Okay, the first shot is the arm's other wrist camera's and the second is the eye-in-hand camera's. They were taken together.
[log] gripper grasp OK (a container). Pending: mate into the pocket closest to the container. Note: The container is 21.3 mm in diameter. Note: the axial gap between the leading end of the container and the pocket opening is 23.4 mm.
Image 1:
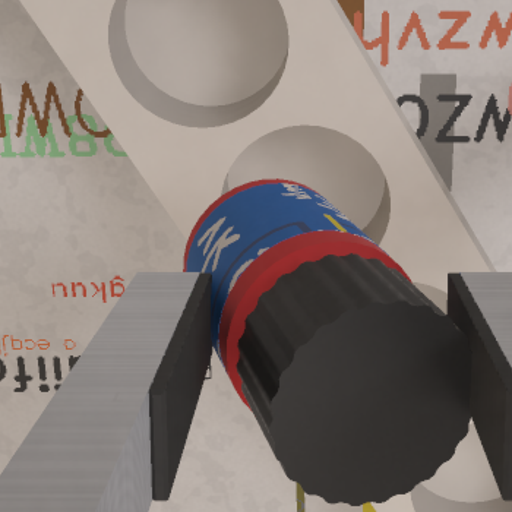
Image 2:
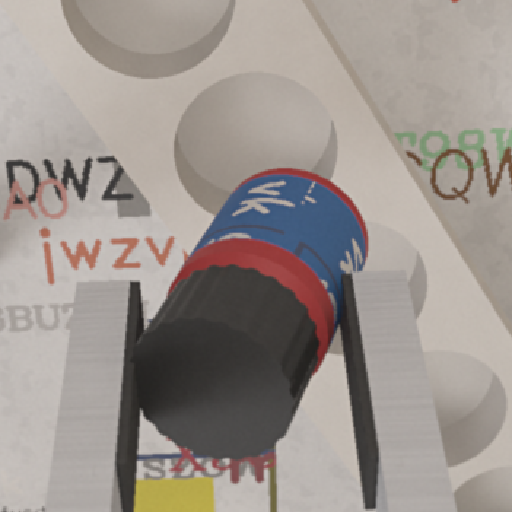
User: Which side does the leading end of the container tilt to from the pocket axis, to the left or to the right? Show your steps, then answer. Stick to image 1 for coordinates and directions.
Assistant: Leading end at (262, 254)
30 mm back along its center line: (342, 358)
If it were straight, that would be at (246, 381)
The difference has a component of 94.2 px to the right
At about 10.18 px/mm, that's 94.2 / 10.18 = 9.3 mm
Its rear end leans asin(9.3 / 30) = 18° that way, so its leading end points to the left
Answer: left

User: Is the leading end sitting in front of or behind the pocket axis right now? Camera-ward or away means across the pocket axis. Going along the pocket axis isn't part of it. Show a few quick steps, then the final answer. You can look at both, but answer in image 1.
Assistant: Image 1: leading end at (262, 254), pocket at (305, 206)
Image 2: leading end at (297, 229), pocket at (255, 151)
Let g be the gap along the axis, d the offset away from image 1's camera, and s the offset to the right in image 1
s ≈ -5.4 mm
In image 1 it looks 6.3 mm out along the axis: 0.36 g + 0.93 d + 0.05 s = 6.3
In image 2 it looks 11.4 mm out along the axis: 0.38 g - 0.92 d - 0.11 s = 11.4
Solving: g = 23.5 mm, d = -2.0 mm
Answer: in front

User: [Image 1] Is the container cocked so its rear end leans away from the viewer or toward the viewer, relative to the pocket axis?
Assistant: toward
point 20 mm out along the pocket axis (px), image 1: (304, 261)
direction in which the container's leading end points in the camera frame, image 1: [-0.31, -0.26, 0.91]
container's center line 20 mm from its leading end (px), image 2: (257, 303)
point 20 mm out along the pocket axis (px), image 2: (259, 204)
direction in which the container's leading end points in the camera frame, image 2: [0.31, -0.52, 0.79]
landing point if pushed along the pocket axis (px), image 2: (289, 165)
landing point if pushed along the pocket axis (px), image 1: (271, 191)

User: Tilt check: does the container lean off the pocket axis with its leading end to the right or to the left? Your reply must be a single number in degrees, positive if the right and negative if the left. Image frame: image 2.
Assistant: 18
